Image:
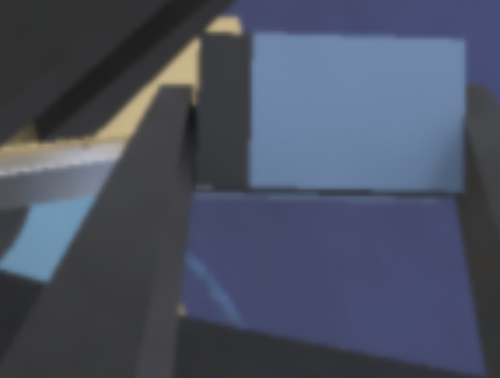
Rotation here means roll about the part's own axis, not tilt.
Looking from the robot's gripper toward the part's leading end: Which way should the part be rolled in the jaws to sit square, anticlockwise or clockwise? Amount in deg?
1 degree anticlockwise
